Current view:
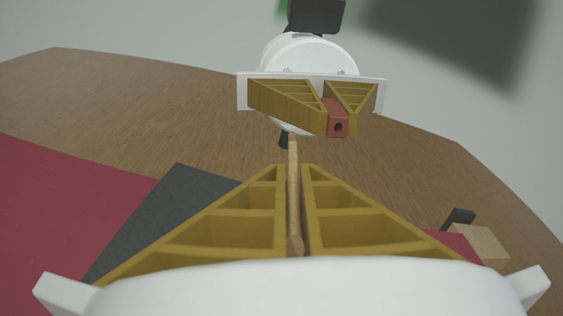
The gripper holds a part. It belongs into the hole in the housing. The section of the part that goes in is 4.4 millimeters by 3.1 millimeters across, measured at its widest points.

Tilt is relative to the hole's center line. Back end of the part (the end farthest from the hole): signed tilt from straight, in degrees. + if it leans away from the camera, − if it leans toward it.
2°

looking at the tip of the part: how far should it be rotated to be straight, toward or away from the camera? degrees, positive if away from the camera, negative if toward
+2°

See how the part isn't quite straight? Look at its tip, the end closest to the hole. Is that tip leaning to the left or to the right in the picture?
Right
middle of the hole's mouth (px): (338, 127)
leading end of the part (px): (292, 135)
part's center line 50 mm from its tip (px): (293, 220)
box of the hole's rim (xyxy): [334, 122, 342, 133]

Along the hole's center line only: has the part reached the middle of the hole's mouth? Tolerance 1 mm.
yes
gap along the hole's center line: 0.2 mm
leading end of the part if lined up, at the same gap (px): (338, 128)
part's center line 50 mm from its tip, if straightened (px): (297, 214)
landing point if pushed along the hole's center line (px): (292, 135)
